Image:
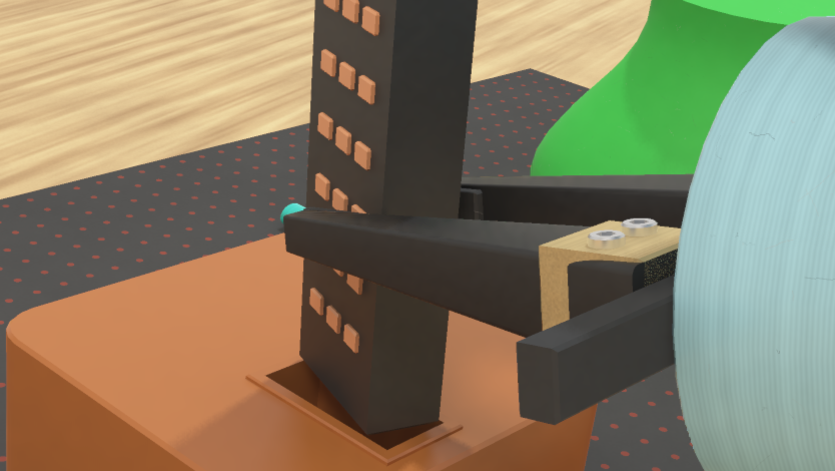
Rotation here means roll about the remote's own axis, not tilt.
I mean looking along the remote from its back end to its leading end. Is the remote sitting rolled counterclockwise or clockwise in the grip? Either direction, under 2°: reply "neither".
clockwise

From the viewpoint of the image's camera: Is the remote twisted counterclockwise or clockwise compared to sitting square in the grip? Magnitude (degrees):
clockwise, 21°
